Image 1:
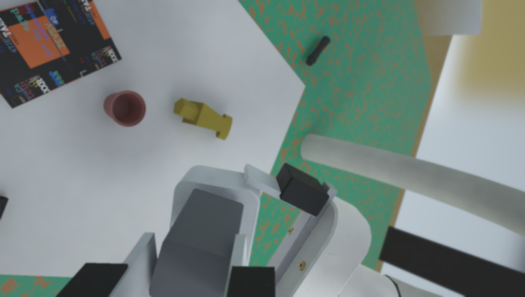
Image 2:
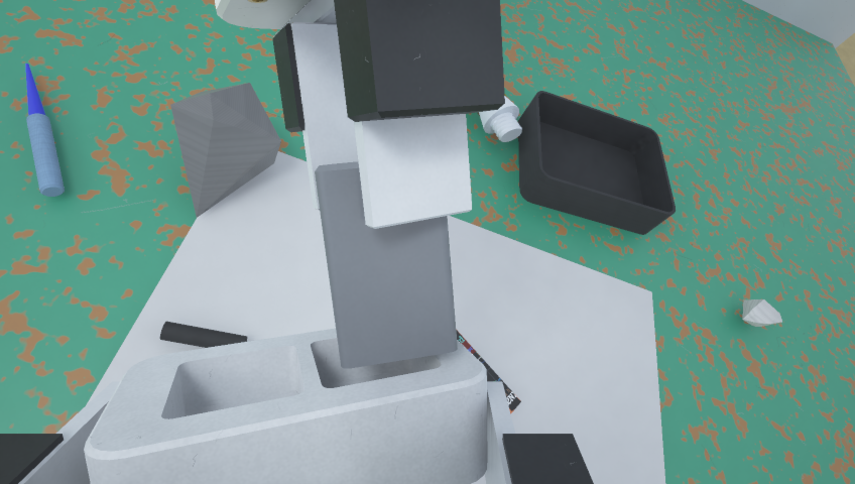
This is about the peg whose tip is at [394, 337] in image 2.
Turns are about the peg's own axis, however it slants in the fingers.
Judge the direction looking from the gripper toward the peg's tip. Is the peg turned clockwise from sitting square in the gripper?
Yes

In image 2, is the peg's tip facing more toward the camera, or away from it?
Away
